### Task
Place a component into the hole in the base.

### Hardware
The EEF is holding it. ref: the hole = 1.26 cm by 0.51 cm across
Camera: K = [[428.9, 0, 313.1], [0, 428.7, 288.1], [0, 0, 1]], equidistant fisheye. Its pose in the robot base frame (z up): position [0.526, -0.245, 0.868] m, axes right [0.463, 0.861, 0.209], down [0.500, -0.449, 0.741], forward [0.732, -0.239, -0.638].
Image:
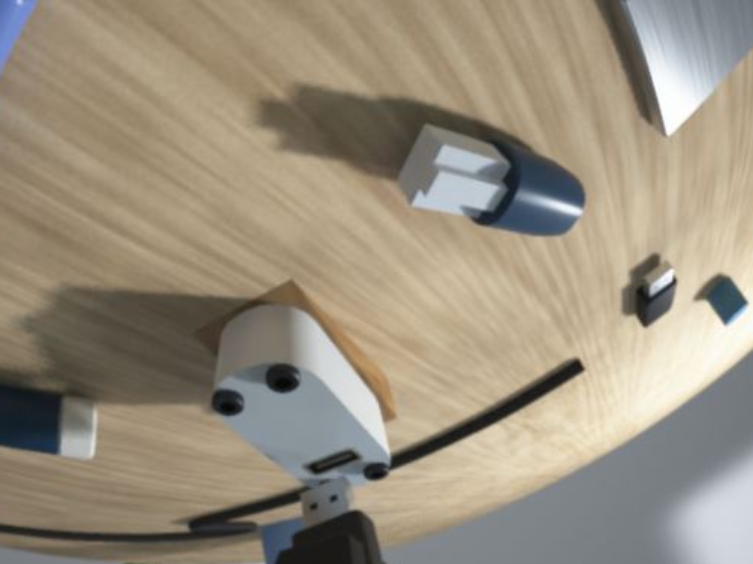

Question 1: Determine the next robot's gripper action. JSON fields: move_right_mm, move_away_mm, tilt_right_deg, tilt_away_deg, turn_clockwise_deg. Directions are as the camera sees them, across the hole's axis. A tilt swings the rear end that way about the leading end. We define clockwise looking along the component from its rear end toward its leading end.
{"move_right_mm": 2.3, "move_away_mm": -3.7, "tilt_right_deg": -2, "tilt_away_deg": 9, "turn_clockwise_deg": 0}

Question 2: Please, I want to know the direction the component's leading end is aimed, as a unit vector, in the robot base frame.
[0.39, -0.10, -0.91]

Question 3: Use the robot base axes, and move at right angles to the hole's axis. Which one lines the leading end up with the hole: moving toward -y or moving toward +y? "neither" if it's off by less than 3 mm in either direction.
+y

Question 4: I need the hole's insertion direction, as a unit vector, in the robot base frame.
[0.28, 0.00, -0.96]

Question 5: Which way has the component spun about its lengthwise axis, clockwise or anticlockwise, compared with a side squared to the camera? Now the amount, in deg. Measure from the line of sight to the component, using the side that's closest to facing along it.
25 deg anticlockwise
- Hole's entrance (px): [332, 462]
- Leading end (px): [325, 488]
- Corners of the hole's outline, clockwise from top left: [305, 466], [350, 449], [360, 458], [315, 474]
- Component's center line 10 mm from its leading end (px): [330, 521]
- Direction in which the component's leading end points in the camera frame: [-0.10, -0.43, 0.90]
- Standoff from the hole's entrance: 5.0 mm
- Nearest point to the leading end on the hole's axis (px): [334, 480]
